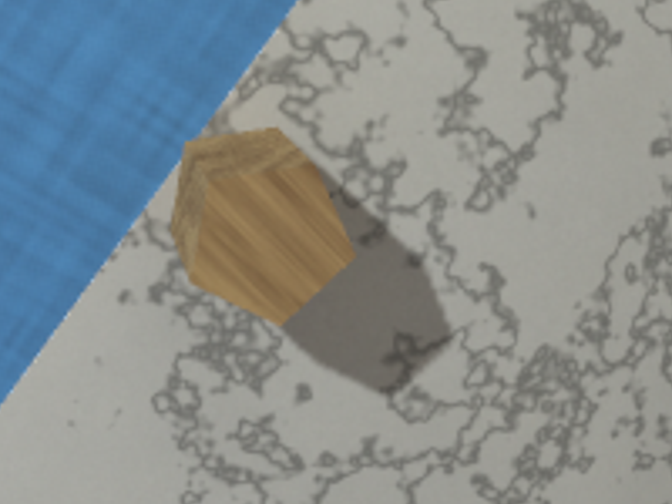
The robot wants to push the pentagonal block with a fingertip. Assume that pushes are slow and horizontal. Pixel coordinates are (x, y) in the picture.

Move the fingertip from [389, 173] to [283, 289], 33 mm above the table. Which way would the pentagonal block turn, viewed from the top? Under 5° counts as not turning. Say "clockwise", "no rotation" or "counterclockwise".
clockwise
